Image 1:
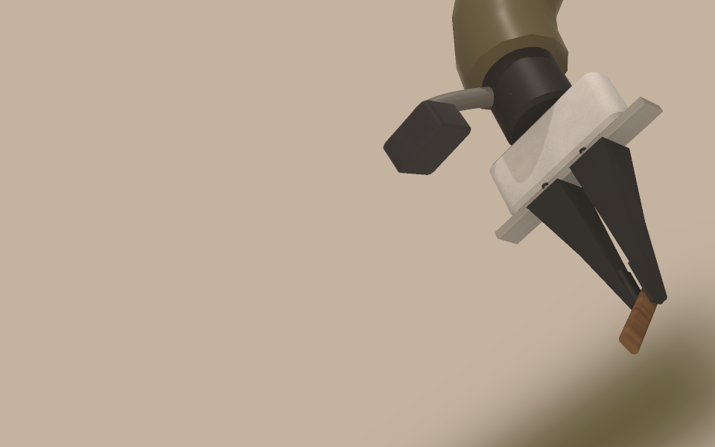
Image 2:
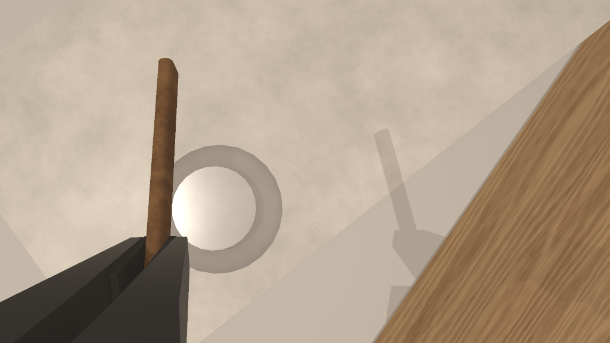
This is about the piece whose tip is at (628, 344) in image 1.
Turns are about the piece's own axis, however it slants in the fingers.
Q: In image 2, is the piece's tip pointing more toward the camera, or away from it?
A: Away
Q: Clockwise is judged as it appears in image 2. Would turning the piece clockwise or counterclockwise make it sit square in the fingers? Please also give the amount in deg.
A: 0°
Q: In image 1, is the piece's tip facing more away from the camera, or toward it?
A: Toward
